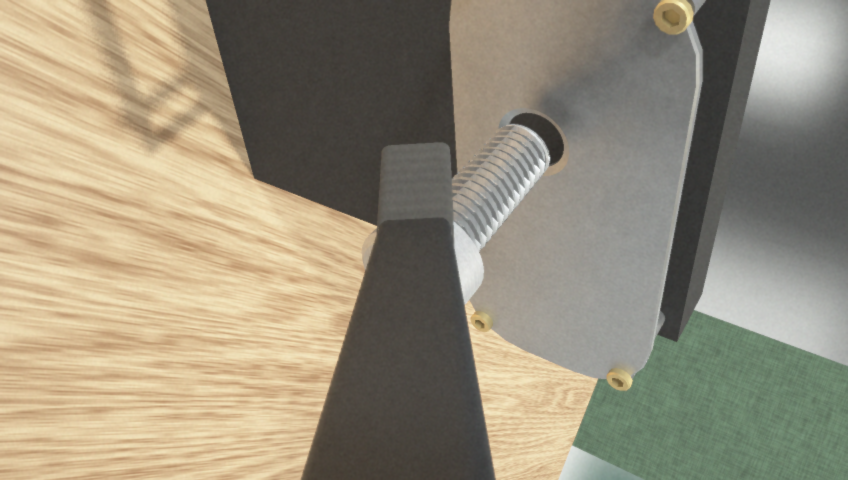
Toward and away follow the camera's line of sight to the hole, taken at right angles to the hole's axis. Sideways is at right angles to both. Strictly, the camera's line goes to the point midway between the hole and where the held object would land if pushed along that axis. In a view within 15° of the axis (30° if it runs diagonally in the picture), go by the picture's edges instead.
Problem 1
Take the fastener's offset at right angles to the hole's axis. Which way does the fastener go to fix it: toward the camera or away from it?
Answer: Away from the camera, 3.2 mm.

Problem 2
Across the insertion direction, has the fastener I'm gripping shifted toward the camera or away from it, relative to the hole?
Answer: It has shifted toward the camera.

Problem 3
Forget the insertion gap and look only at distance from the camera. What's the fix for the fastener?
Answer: Move it away from the camera.
